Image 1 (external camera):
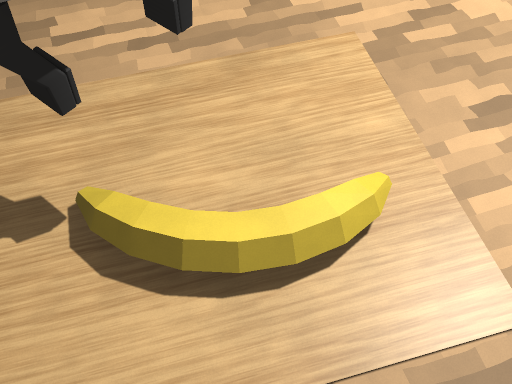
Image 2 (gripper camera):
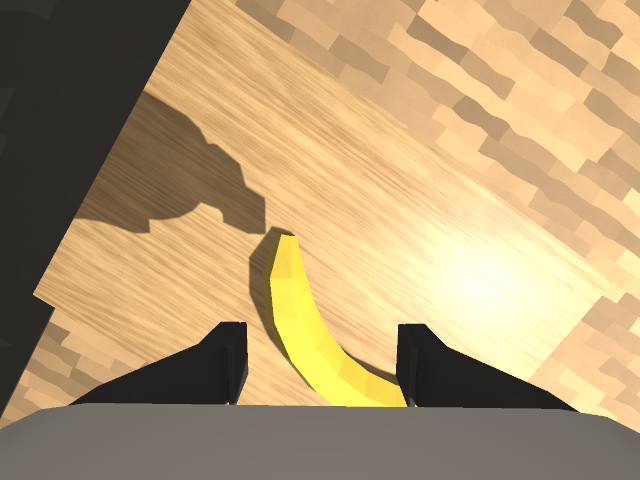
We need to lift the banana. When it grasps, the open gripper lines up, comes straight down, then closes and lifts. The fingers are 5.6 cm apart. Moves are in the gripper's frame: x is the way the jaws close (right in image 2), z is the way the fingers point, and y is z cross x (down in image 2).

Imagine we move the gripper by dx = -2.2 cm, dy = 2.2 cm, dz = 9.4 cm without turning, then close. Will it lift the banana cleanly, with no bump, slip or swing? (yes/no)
yes
